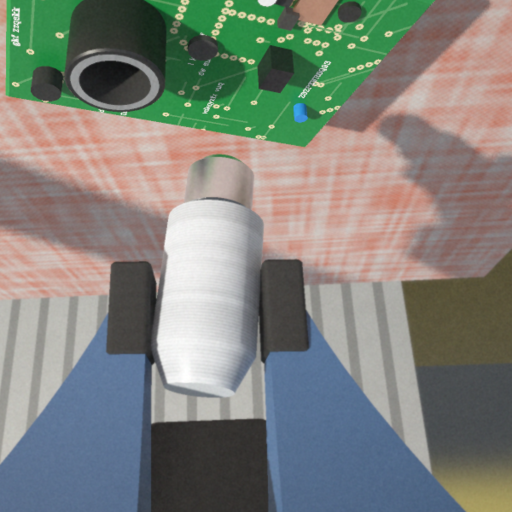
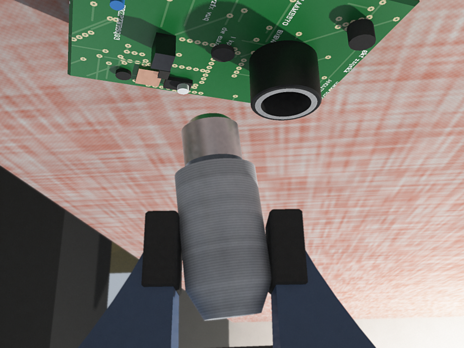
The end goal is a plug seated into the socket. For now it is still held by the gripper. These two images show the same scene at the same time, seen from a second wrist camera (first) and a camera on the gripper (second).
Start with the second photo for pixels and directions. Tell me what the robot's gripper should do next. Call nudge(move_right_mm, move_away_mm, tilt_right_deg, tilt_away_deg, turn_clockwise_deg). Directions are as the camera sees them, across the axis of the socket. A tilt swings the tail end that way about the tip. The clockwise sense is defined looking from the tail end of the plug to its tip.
nudge(21.3, 14.9, -6, -3, 0)

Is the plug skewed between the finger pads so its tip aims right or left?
left
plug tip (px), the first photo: (221, 167)
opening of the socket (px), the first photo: (115, 84)
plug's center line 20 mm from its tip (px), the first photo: (213, 249)
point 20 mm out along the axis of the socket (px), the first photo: (109, 167)
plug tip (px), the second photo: (208, 121)
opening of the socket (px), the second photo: (285, 104)
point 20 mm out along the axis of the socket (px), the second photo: (290, 167)
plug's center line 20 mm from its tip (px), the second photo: (217, 196)
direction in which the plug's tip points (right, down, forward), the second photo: [-0.13, -0.94, 0.32]
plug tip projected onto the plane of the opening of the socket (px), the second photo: (208, 80)
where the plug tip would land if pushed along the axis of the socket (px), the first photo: (220, 120)
